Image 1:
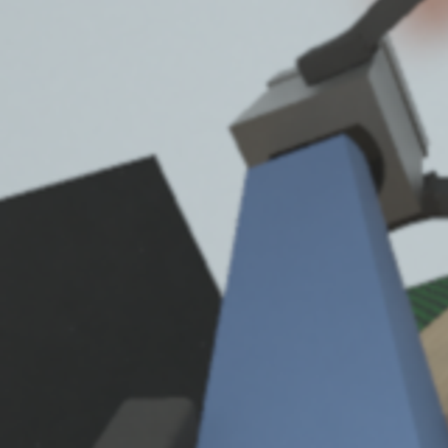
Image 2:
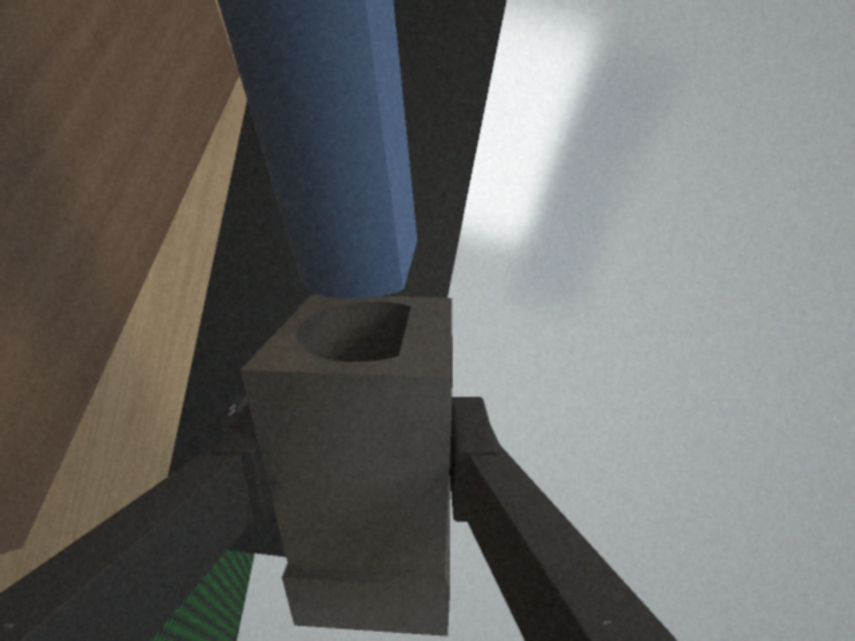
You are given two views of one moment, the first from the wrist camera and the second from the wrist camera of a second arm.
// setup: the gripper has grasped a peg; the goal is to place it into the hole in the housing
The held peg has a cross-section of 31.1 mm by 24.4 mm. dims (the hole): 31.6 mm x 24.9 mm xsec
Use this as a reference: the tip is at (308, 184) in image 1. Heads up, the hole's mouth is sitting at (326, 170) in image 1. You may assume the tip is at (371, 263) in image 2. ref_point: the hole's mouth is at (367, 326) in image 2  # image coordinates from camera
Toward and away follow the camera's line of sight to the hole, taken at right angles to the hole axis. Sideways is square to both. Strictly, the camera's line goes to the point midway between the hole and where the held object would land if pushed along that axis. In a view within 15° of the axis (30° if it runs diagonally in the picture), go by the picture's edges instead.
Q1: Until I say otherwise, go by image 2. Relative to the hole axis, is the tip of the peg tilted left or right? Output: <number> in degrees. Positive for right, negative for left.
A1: 6

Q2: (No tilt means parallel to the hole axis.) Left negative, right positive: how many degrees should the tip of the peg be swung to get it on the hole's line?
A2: -6°

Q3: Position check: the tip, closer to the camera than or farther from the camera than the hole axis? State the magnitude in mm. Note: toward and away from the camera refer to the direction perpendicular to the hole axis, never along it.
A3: Farther, 2.0 mm

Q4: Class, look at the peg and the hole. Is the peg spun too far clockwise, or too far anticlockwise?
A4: clockwise

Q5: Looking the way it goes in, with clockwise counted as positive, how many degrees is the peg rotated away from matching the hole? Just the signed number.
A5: +2

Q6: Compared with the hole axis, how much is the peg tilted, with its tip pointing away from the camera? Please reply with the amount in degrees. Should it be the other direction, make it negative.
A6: 7

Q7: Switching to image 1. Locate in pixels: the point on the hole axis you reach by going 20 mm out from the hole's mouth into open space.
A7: (316, 192)

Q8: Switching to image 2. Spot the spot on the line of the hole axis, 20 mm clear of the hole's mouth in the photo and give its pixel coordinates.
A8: (361, 241)

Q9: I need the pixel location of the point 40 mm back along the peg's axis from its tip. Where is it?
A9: (332, 39)

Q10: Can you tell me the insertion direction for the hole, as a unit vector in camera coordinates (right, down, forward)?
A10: [-0.01, 0.91, 0.42]

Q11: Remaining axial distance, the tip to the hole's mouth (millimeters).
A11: 14.5 mm

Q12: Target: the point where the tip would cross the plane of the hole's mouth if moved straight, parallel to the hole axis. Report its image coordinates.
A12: (375, 322)

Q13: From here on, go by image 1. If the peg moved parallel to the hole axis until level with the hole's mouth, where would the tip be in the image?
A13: (316, 168)

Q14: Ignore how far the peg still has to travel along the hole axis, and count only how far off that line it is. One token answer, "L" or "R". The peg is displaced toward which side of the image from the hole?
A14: L

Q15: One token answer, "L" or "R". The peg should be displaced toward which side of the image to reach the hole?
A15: R
